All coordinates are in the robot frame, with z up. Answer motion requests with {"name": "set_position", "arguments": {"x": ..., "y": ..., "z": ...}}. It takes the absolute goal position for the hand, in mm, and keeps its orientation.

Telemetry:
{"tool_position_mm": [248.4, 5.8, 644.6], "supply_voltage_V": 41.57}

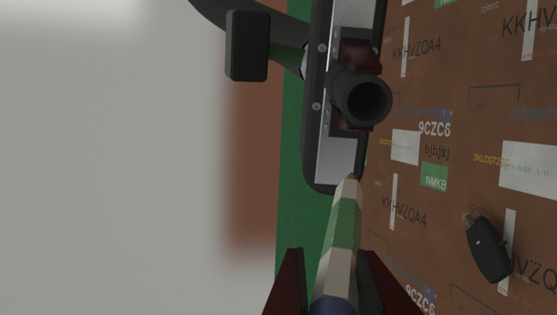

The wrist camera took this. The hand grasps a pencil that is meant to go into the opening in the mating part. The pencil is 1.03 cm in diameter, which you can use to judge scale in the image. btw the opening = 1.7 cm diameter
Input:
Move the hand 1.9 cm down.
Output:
{"name": "set_position", "arguments": {"x": 248.4, "y": 5.8, "z": 625.6}}

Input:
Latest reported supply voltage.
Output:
41.57 V
